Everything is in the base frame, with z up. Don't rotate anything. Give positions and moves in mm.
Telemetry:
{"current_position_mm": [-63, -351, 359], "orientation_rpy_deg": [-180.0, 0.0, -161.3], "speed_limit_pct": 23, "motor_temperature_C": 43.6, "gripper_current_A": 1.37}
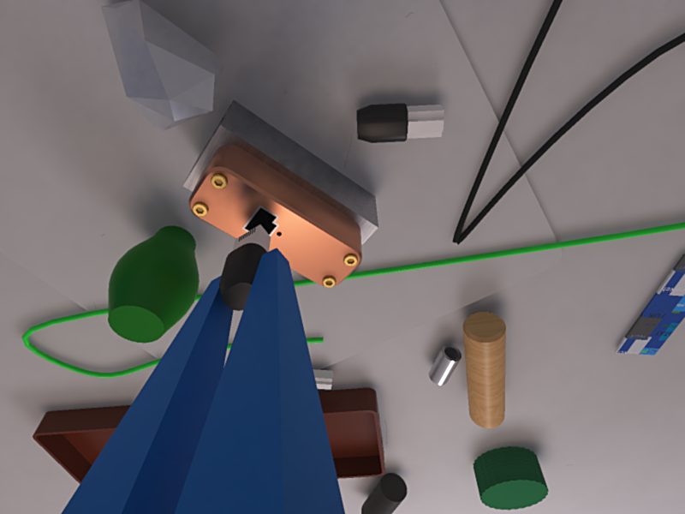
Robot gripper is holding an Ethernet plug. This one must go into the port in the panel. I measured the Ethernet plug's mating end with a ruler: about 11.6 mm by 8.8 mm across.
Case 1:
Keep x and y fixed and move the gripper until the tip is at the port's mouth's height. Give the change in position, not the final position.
[0, 0, -8]
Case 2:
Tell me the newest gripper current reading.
1.37 A
